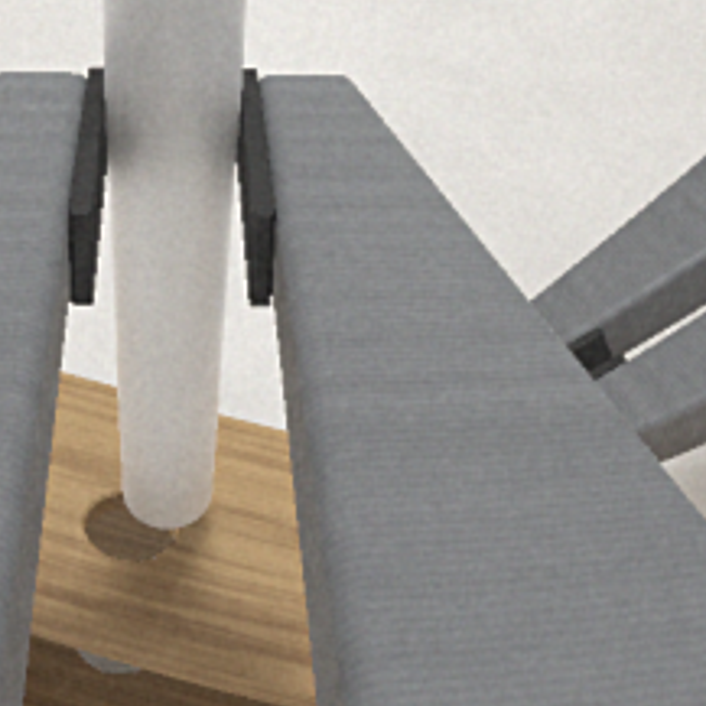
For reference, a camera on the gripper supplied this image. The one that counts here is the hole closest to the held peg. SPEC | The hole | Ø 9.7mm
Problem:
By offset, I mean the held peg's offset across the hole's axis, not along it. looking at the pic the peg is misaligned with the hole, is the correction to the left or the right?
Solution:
to the left
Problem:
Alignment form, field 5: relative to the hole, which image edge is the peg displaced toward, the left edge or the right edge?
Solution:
Right edge
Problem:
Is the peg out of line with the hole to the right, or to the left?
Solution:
right
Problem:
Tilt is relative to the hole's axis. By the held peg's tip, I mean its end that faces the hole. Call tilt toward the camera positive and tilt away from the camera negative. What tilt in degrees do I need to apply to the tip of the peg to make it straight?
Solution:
+19°
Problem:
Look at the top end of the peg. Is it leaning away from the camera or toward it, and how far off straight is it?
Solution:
Toward the camera, 19 degrees
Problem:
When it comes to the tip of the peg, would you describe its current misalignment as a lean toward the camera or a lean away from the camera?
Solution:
Away
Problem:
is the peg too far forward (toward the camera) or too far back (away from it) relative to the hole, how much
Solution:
too far back, 2 mm
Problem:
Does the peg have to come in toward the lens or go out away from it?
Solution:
in
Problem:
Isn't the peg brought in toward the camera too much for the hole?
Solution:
No
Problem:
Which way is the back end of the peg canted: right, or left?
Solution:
It's canted left.
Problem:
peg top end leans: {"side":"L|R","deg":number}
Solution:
{"side":"L","deg":3}
